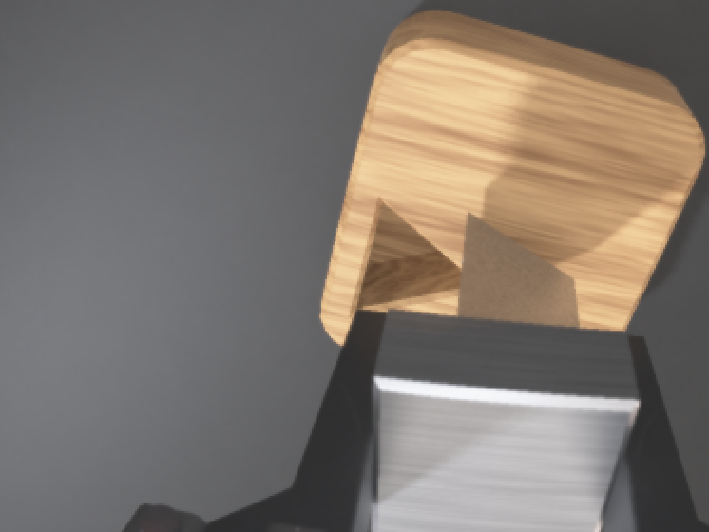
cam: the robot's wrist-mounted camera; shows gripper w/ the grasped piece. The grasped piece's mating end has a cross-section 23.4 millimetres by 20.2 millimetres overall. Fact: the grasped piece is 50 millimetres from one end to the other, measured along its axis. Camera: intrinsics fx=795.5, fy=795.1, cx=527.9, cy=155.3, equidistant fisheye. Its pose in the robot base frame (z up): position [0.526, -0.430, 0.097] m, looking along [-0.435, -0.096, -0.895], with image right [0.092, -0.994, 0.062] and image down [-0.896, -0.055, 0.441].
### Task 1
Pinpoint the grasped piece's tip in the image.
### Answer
(499, 271)
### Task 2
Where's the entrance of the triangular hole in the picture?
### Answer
(405, 269)
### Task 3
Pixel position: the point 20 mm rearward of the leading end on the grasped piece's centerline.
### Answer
(497, 342)
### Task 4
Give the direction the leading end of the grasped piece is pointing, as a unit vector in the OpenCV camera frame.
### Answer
[-0.02, -0.43, 0.90]
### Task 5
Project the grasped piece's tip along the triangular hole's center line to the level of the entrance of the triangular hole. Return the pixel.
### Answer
(498, 260)
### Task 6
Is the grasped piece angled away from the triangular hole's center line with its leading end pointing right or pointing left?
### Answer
Right
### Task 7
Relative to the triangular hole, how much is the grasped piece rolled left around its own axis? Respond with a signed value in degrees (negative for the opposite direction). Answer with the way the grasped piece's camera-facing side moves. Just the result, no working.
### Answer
10.3
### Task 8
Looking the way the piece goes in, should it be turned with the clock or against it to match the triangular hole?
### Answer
With it
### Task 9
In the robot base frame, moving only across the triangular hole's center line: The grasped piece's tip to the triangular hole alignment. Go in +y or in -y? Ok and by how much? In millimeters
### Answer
+y, 17 mm
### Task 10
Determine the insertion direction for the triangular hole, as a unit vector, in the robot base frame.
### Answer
[0.00, 0.00, -1.00]
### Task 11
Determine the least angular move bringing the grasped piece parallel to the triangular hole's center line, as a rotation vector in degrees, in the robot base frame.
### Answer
[3, -1, 0]
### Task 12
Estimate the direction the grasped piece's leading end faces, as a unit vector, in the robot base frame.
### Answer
[-0.01, -0.05, -1.00]
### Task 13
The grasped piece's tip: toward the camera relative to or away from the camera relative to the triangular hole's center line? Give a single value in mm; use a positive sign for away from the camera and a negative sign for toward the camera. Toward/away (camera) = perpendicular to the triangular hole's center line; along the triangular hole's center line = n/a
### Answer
-3
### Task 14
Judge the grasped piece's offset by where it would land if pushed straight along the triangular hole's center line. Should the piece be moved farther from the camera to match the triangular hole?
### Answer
Yes
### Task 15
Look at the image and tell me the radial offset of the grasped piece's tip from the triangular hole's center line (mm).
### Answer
17 mm
